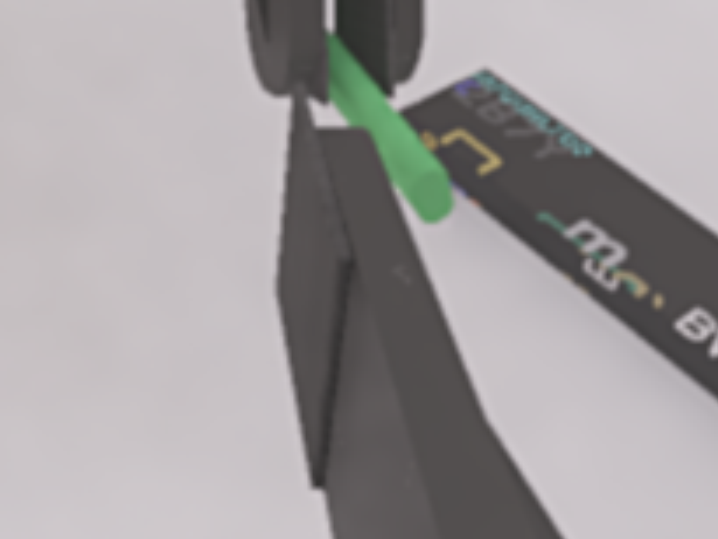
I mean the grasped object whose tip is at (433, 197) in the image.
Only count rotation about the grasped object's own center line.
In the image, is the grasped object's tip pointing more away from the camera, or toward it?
toward

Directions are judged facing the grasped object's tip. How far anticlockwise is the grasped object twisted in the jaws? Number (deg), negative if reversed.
23

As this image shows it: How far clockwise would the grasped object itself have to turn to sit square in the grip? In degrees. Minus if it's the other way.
23

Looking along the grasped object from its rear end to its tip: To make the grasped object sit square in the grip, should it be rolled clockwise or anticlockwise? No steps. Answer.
anticlockwise

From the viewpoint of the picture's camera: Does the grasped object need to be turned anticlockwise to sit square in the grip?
no
